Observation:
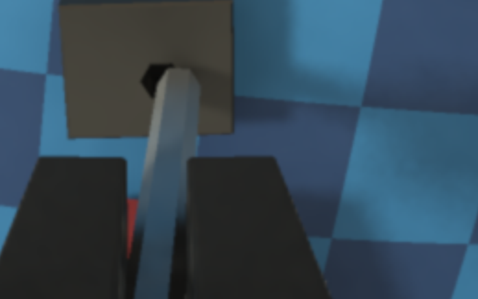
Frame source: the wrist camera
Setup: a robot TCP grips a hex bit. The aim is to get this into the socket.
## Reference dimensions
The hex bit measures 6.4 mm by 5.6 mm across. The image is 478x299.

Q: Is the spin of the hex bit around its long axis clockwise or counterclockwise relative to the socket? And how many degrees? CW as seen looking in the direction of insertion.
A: clockwise, 2°
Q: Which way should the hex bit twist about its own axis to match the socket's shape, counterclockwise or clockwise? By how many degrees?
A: counterclockwise, 2°
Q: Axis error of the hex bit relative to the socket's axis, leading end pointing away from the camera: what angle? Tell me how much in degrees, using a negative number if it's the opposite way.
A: -1
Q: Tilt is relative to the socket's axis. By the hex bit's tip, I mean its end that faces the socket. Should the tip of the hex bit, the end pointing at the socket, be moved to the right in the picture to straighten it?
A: No
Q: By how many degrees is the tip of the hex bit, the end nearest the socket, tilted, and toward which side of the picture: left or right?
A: 4° to the right
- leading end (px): (179, 84)
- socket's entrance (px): (161, 81)
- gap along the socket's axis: 1.8 mm
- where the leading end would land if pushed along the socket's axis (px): (178, 79)
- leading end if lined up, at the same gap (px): (161, 85)
